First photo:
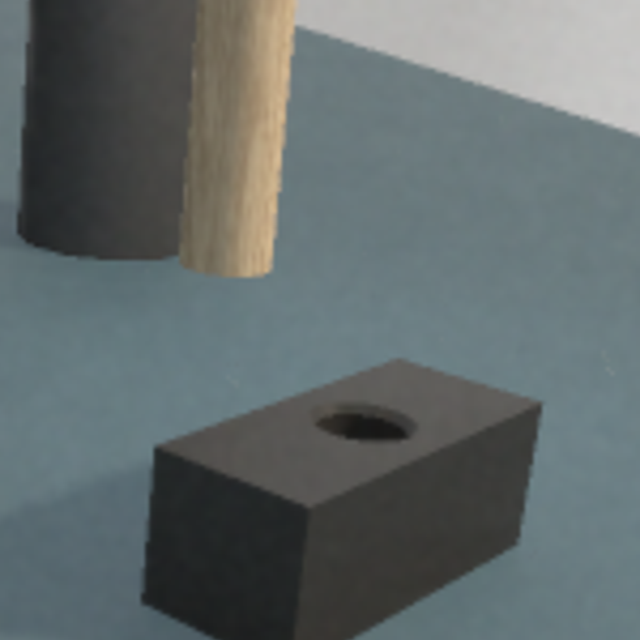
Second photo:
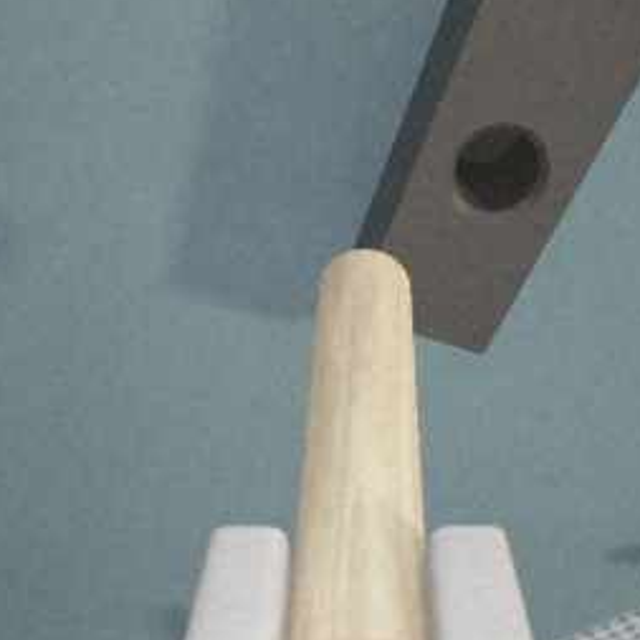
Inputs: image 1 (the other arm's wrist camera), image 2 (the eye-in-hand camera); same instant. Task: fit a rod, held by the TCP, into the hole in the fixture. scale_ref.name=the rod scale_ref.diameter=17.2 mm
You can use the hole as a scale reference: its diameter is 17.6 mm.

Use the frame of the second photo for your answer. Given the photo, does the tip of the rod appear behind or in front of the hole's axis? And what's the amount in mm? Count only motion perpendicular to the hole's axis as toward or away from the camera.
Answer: 3.8 mm behind

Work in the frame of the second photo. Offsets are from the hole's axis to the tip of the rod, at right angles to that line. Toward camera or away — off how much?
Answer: 3.8 mm away from the camera.

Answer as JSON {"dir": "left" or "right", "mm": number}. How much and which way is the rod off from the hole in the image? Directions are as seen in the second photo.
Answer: {"dir": "left", "mm": 28.9}

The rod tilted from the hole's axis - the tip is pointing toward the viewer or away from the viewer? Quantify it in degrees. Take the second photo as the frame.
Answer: 1° away
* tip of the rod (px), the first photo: [224, 264]
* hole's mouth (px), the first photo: [362, 421]
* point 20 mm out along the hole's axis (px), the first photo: [376, 322]
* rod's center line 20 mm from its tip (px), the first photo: [233, 159]
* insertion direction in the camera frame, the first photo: [-0.05, 0.94, 0.34]
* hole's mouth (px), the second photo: [497, 175]
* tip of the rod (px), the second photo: [364, 291]
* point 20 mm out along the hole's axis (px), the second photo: [510, 223]
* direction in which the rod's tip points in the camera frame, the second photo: [0.00, -0.72, 0.69]
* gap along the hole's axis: 28.6 mm
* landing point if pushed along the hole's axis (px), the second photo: [363, 217]
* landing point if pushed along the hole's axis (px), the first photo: [210, 407]

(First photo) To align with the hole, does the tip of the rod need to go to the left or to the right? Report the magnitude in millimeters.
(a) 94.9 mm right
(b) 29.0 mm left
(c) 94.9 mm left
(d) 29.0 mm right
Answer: d

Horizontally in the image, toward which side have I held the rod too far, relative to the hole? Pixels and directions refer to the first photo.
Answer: The left.

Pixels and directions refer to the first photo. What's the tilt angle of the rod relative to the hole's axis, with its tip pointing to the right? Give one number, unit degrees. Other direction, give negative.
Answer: +1
